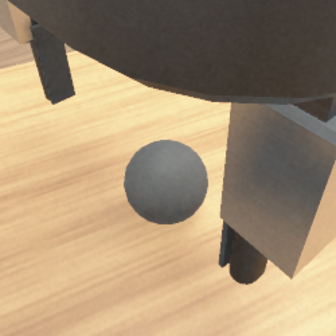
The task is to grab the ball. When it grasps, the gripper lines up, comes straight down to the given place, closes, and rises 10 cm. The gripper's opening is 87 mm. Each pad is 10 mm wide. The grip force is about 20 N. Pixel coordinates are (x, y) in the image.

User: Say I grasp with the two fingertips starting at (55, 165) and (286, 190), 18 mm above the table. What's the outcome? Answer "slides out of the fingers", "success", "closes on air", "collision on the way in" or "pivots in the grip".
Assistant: success
